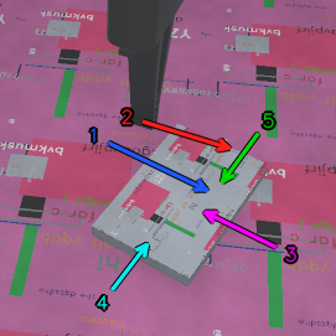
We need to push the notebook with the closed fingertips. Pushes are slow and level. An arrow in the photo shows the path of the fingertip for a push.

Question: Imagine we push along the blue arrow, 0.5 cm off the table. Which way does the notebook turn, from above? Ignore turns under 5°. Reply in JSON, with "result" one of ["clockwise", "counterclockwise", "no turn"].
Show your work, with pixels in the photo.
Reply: The push goes from (109, 143) to (205, 189).
In the photo, it goes mostly right.
The center of mass is at (182, 198).
The push's line passes above the center of mass.
Pushing right, above the center of mass, turns it clockwise.
Answer: {"result": "clockwise"}
